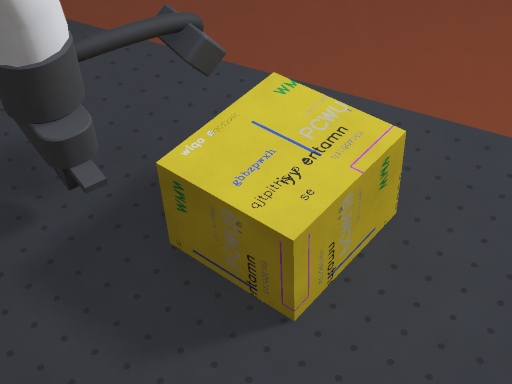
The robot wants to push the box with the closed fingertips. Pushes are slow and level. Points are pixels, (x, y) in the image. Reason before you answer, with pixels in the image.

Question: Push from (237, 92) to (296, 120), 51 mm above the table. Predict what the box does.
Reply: Center of mass: (283, 189)
Looking along the push, its line passes 54 mm left of the center of mass.
Pushing on the left turns it clockwise.
Answer: It slides, and turns clockwise by about 25° (seen from above).
